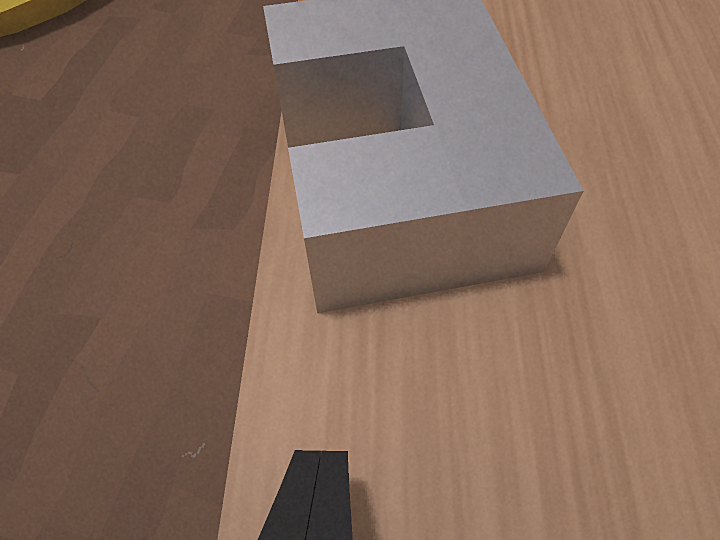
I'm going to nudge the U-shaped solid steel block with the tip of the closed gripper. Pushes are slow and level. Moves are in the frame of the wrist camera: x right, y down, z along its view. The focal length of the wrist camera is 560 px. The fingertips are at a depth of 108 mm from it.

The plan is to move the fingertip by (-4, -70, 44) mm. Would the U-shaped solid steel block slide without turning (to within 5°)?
No

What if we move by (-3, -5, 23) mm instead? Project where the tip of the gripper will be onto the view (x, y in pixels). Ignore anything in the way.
(317, 409)

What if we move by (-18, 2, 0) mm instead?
(230, 479)

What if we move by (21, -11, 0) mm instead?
(432, 408)

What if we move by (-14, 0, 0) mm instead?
(248, 467)
